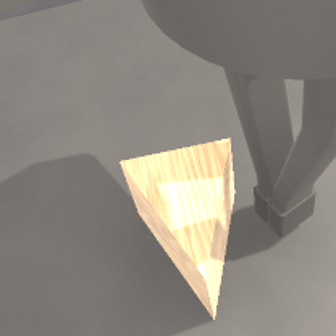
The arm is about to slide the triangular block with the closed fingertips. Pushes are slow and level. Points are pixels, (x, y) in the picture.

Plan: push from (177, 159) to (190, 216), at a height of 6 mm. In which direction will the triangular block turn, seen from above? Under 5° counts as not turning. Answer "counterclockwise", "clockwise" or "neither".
neither
